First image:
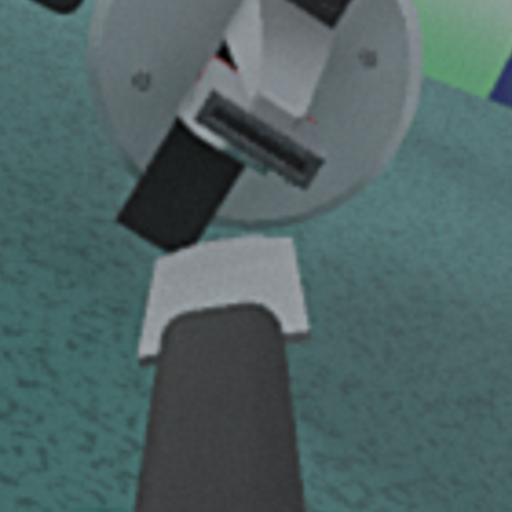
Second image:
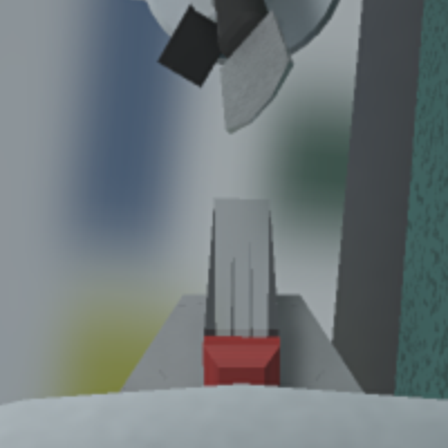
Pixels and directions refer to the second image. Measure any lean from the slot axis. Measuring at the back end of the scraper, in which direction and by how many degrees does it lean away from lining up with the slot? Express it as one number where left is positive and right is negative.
+2.6°
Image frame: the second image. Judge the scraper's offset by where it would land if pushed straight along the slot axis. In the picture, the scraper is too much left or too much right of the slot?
Too much right
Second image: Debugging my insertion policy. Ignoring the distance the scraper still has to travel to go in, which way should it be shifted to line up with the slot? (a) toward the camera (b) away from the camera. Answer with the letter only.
b
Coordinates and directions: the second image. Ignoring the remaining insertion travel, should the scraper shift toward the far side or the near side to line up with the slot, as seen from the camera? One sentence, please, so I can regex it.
It should shift toward the far side.
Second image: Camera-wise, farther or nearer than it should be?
Nearer
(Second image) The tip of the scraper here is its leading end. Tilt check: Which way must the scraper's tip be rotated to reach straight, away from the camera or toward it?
The tip must be rotated 2.1° toward the camera.
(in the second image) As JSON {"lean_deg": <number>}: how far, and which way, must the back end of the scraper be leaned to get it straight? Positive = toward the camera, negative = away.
{"lean_deg": -2.1}
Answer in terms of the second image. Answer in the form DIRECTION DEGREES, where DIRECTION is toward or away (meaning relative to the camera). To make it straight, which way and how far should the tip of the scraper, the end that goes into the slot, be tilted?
toward 2.1
